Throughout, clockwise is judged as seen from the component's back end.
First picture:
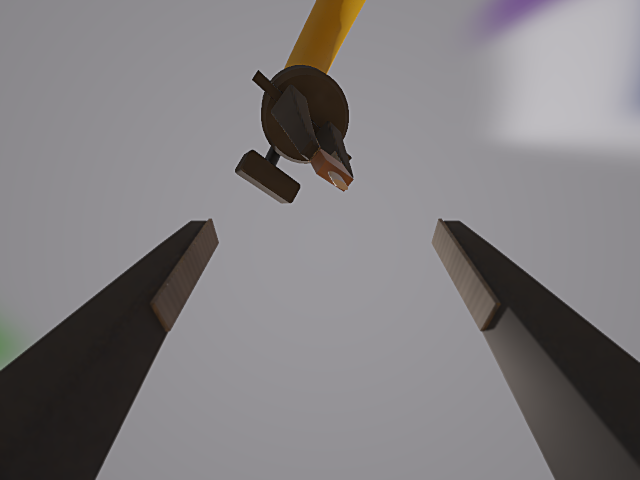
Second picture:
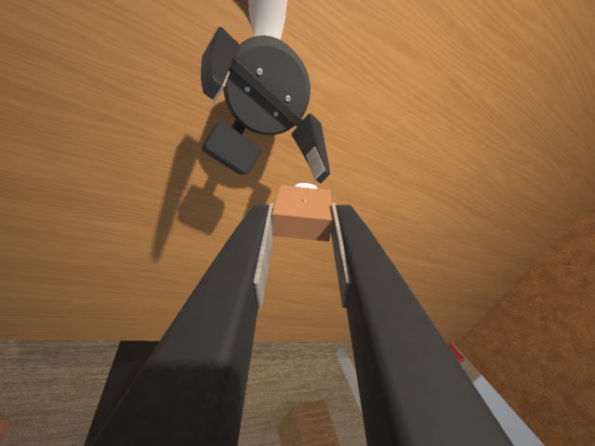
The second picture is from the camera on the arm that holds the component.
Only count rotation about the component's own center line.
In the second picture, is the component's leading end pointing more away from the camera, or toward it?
away
